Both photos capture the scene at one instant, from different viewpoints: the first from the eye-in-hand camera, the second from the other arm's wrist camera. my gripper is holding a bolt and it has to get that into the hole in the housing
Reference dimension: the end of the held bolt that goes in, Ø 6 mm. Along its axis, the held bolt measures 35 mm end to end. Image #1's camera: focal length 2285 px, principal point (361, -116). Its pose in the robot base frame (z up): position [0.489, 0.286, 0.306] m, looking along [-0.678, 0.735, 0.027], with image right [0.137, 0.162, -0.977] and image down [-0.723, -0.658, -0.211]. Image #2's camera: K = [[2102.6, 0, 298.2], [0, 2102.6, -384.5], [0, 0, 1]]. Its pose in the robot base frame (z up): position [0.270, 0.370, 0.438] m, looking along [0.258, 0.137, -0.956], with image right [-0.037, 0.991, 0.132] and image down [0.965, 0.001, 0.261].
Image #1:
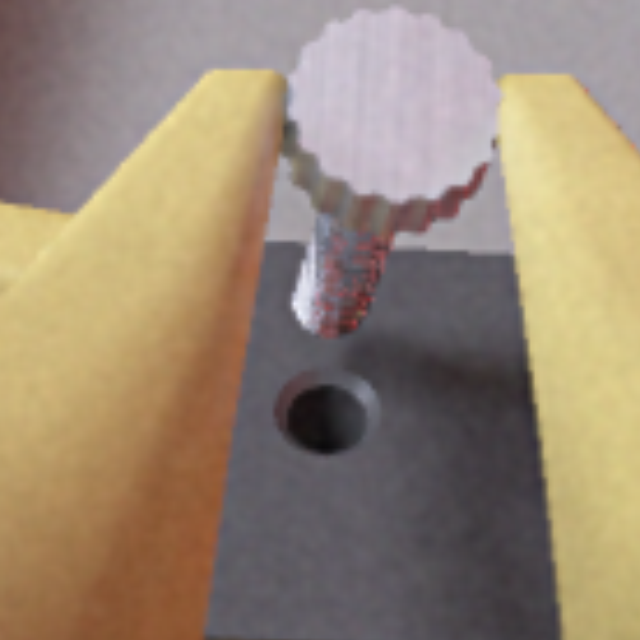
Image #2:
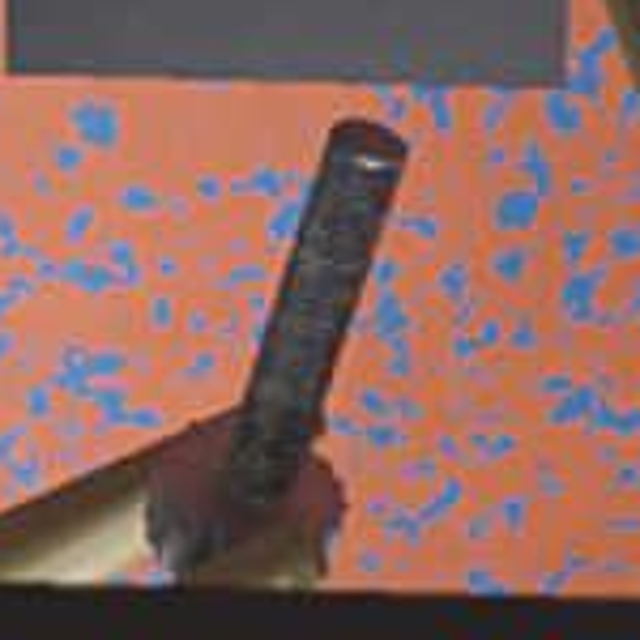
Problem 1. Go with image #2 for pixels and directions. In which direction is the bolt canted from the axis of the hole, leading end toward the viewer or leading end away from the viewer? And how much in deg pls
5° toward

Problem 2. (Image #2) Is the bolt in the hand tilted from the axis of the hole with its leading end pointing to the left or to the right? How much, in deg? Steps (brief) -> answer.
Leading end at (370, 139)
30 mm back along its center line: (253, 487)
If it were straight, that would be at (357, 525)
The difference has a component of 105.5 px to the left
At about 13.6 px/mm, that's 105.5 / 13.6 = 7.8 mm
Its tail end leans asin(7.8 / 30) = 15° that way, so its leading end points to the right
Final answer: 15° right
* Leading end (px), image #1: (330, 303)
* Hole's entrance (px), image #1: (327, 411)
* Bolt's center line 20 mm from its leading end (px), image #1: (365, 197)
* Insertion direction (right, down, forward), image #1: [-0.06, 0.74, 0.67]
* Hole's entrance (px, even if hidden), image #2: (307, 30)
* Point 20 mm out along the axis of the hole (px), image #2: (300, 295)
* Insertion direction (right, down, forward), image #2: [0.03, -0.98, -0.18]
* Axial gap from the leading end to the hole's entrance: 7.8 mm
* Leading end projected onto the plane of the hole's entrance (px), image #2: (374, 33)
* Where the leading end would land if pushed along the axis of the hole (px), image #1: (326, 363)

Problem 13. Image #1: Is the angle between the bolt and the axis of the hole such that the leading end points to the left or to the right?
Left

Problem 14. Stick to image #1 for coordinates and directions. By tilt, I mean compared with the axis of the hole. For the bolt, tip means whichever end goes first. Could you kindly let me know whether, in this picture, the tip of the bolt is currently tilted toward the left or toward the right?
The tip is tilted toward the left.
